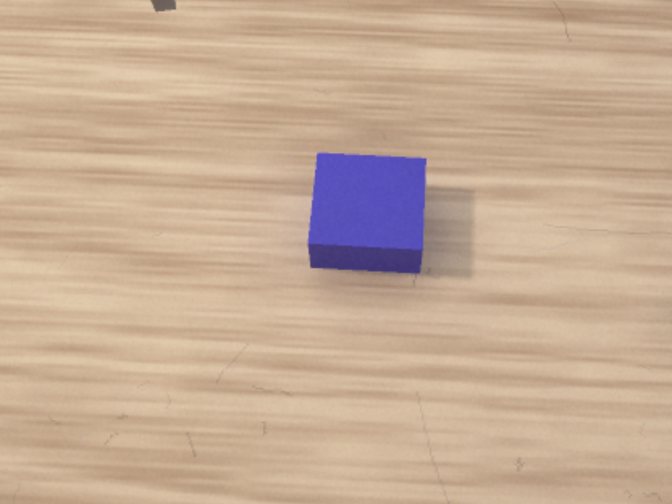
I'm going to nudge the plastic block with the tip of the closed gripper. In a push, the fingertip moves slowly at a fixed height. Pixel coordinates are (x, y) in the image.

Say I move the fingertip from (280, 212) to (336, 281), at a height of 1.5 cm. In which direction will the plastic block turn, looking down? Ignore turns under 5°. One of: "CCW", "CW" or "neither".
CCW
